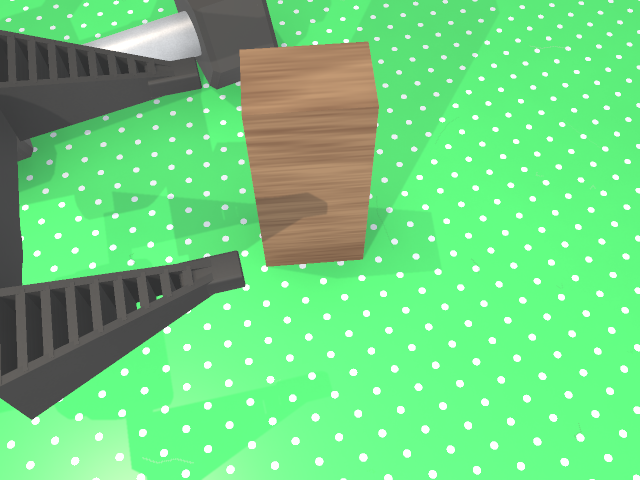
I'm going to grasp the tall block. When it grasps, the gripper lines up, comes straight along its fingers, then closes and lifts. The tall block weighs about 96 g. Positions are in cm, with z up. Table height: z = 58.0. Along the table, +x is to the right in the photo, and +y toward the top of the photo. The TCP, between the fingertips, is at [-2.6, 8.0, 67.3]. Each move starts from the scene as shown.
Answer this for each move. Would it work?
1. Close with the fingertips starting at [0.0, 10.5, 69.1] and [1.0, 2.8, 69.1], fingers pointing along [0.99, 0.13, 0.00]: No
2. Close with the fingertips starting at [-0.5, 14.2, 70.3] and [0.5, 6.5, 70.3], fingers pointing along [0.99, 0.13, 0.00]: No
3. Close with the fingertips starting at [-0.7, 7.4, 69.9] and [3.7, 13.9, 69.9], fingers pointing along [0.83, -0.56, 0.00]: No
